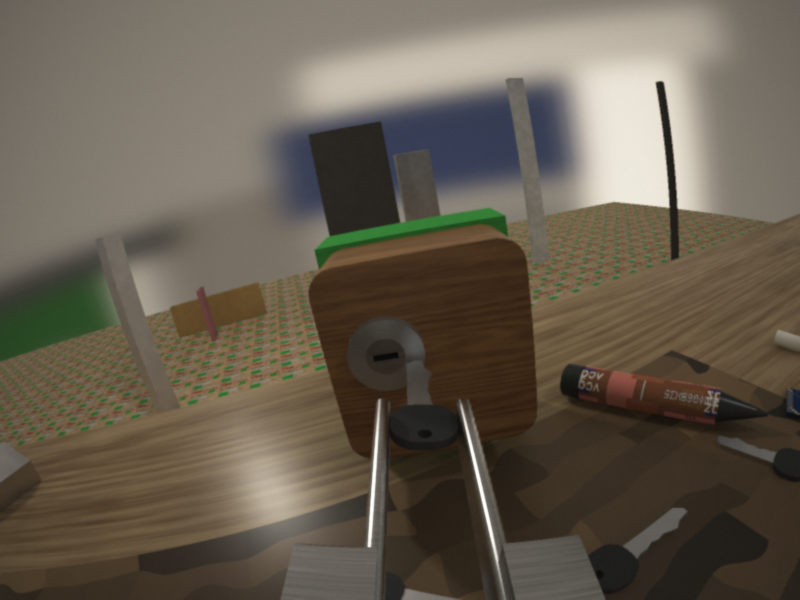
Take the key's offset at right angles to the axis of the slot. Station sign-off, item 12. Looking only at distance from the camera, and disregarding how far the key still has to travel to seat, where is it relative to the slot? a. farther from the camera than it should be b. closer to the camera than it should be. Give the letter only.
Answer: a
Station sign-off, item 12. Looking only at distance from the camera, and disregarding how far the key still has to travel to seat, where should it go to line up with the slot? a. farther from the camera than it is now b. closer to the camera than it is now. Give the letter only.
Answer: b
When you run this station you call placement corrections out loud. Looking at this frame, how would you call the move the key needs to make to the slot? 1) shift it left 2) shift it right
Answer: 1
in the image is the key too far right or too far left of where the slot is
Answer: too far right
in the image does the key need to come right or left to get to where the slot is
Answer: left
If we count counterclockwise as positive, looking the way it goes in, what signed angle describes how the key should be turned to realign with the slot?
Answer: 11°
